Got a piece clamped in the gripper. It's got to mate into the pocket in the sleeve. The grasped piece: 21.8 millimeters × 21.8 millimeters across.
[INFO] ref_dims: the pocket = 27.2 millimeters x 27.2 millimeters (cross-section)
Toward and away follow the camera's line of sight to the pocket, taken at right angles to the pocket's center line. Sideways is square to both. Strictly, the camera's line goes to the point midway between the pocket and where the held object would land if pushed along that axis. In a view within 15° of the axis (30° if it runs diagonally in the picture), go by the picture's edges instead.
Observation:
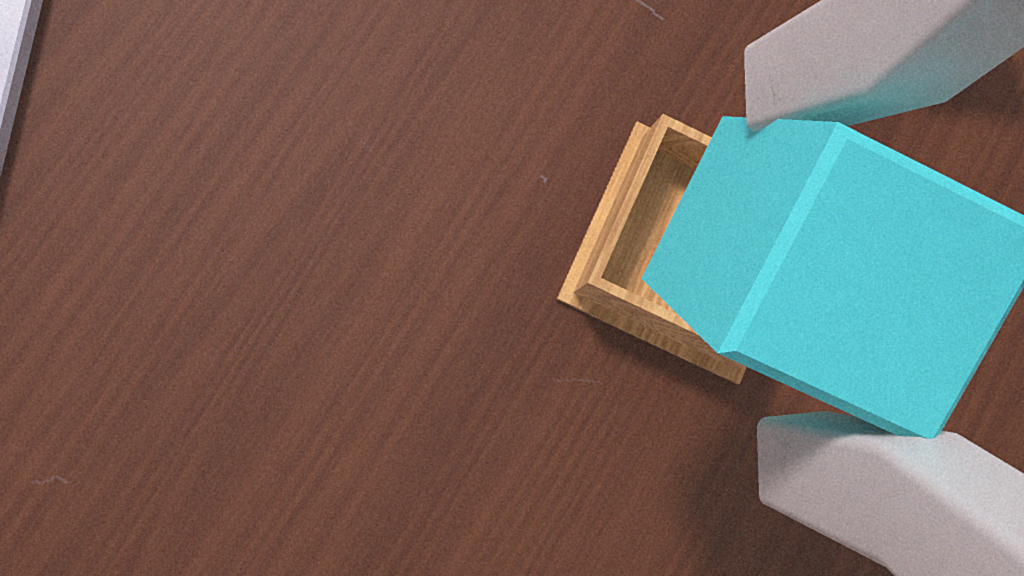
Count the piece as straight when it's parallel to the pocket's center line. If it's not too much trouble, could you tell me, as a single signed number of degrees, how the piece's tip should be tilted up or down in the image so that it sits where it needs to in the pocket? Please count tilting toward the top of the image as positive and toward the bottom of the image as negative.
-15°

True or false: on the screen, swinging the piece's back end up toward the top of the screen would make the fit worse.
False

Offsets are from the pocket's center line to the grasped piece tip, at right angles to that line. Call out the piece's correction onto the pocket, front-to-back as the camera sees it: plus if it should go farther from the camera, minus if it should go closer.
+7.2 mm

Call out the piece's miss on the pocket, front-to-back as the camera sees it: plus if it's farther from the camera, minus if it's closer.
-7.2 mm

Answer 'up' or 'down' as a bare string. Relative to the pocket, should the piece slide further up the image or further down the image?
up

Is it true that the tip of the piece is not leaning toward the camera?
Yes

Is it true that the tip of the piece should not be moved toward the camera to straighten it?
No

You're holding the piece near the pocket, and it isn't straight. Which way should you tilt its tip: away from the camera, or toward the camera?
toward

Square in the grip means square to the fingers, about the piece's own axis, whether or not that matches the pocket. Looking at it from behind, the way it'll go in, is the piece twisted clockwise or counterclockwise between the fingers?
clockwise

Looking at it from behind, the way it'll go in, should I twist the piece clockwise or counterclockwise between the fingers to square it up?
counterclockwise

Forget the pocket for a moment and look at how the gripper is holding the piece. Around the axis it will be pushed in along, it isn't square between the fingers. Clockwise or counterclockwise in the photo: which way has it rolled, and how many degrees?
clockwise, 27 degrees
